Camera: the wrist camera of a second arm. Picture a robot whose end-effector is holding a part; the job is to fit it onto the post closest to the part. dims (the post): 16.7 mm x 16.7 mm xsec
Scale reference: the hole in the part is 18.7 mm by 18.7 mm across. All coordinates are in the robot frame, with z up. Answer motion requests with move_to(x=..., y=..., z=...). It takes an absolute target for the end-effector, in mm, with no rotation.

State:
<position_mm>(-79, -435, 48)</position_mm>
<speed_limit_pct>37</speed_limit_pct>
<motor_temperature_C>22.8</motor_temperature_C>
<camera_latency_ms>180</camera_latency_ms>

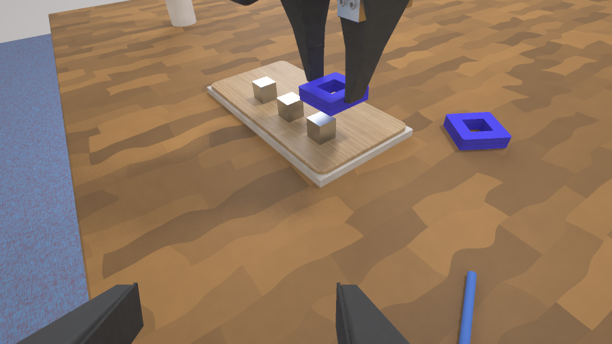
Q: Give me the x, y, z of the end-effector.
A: (-79, -435, 48)
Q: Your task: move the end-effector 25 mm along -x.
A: move_to(x=-104, y=-435, z=48)
